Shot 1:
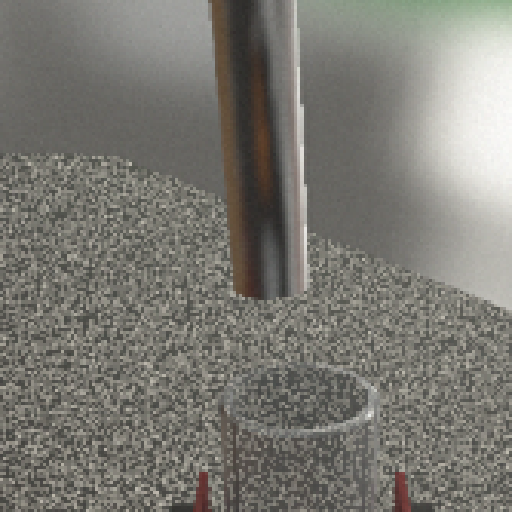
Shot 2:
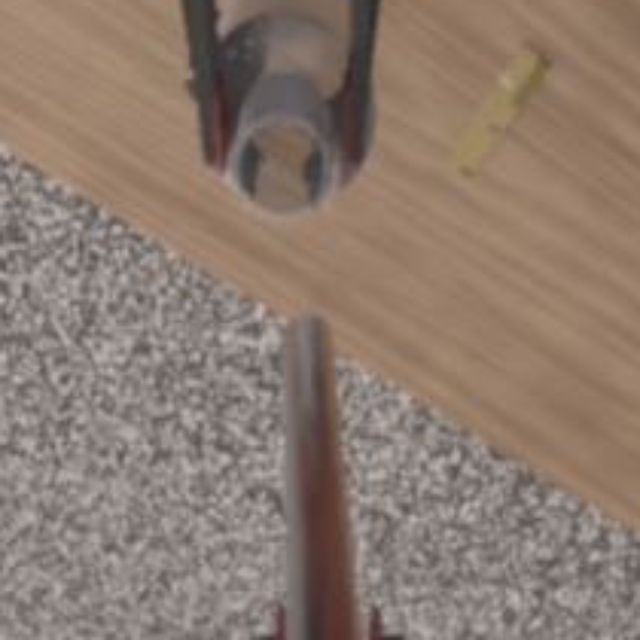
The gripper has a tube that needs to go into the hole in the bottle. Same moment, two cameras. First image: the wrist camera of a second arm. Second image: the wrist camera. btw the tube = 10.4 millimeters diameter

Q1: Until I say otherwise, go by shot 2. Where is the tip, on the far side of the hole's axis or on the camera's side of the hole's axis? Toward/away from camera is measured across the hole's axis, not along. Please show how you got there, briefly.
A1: Shot 2: tip at (307, 338), hole at (282, 170)
Shot 1: tip at (270, 286), hole at (299, 395)
Let g be the gap along the axis, d the offset away from shot 2's camera, and s the offset to the right in shot 2
s ≈ 5.9 mm
In shot 2 it looks 29.8 mm out along the axis: 0.29 g + 0.96 d - 0.05 s = 29.8
In shot 1 it looks 14.9 mm out along the axis: 0.89 g + 0.45 d + 0.03 s = 14.9
Solving: g = 0.8 mm, d = 31.1 mm
So: far side
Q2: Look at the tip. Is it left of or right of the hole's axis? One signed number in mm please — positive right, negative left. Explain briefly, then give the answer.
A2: Tip at (307, 338), hole at (282, 170)
Gap along the axis ≈ 0.7 mm
Pushed straight in, it lands at (307, 337)
Its miss has a component of 30.9 px right
Scale that way ≈ 5.27 px/mm
Offset = 30.9 / 5.27 = 5.9 mm
So: +5.9
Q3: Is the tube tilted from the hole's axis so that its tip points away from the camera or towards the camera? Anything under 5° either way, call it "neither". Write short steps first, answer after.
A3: Tip at (307, 338)
50 mm back along its center line: (315, 481)
If it were straight, that would be at (305, 475)
The difference has a component of 5.3 px away from the camera
At about 5.21 px/mm, that's 5.3 / 5.21 = 1.0 mm
Its rear end leans asin(1.0 / 50) = 1° that way, so its tip points towards the camera
So: neither
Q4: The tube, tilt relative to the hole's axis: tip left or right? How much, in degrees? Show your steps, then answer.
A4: Tip at (307, 338)
50 mm back along its center line: (315, 481)
If it were straight, that would be at (305, 475)
The difference has a component of 10.7 px right
At about 6.13 px/mm, that's 10.7 / 6.13 = 1.7 mm
Its rear end leans asin(1.7 / 50) = 2° that way, so its tip points left
So: 2° left
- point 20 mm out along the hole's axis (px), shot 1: (297, 216)
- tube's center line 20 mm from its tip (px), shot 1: (261, 133)
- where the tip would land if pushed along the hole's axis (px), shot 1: (270, 291)
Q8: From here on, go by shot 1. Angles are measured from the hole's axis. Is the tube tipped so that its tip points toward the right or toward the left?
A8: Its tip points toward the right.
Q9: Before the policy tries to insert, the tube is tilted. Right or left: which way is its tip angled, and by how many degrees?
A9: Right, 2 degrees
